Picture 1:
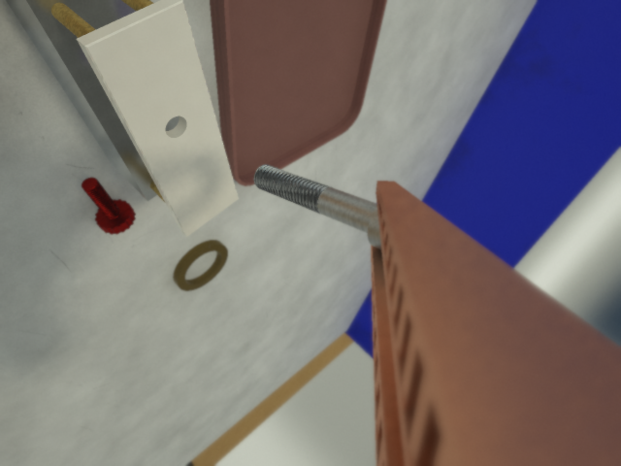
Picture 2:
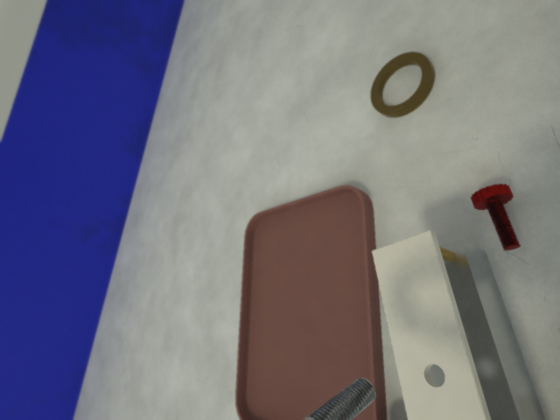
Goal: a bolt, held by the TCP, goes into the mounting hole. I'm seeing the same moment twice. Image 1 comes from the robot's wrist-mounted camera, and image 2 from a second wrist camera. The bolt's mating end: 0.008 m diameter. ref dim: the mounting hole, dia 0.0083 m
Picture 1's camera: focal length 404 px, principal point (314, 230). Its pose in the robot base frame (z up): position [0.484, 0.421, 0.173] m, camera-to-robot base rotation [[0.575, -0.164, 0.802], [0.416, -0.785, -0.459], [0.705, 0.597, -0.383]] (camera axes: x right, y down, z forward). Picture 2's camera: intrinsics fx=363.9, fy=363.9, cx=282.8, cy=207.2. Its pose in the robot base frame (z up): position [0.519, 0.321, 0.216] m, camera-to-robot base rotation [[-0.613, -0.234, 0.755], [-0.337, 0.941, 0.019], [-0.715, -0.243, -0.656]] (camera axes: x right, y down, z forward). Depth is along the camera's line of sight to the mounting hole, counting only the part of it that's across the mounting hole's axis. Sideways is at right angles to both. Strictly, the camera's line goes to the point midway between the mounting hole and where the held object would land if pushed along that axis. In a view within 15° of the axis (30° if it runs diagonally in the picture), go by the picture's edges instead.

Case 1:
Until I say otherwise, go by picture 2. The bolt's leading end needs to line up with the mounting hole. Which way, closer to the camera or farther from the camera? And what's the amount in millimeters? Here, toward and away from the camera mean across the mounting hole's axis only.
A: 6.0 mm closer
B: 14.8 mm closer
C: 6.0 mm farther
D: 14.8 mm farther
A
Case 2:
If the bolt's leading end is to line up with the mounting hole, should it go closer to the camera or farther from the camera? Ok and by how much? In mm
Closer, 6.0 mm
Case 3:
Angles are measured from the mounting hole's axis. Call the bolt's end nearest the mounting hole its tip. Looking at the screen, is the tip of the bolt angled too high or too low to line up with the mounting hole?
Too high
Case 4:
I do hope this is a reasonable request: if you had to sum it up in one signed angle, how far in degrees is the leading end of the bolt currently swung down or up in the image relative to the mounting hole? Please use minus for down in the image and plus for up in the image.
+18°
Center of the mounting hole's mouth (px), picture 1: (176, 127)
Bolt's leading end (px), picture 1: (263, 176)
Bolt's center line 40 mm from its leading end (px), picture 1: (368, 217)
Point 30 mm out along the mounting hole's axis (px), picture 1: (231, 174)
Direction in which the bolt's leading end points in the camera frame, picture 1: [-0.73, -0.33, 0.59]
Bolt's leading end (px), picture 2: (365, 389)
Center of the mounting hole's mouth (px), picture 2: (434, 375)
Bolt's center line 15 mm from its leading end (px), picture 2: (337, 411)
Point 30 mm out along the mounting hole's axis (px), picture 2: (394, 380)
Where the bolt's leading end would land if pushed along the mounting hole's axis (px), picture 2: (421, 381)
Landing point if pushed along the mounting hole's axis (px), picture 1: (189, 115)
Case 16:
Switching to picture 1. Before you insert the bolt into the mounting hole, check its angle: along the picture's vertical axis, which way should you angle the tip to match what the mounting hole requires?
Up
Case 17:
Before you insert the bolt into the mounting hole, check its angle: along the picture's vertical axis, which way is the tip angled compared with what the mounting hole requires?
Down
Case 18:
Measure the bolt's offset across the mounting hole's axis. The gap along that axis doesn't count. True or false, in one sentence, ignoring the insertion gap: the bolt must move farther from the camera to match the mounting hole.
False, it must not move farther from the camera.
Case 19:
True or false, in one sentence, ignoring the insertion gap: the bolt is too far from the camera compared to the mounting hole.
True, it is too far from the camera.
